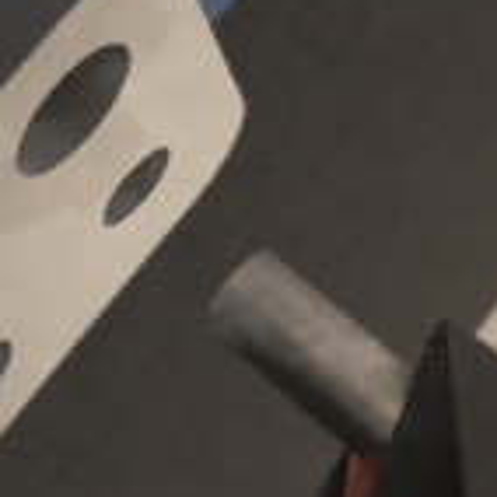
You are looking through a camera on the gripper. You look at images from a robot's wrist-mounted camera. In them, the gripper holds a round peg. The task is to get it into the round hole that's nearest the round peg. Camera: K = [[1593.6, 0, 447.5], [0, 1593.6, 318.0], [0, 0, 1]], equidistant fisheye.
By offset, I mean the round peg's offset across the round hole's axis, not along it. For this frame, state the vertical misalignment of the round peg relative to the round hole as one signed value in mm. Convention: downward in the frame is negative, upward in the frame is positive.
-1.4 mm

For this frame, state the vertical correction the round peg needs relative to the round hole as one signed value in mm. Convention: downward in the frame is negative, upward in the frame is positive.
+1.4 mm

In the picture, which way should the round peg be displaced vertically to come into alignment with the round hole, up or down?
Up
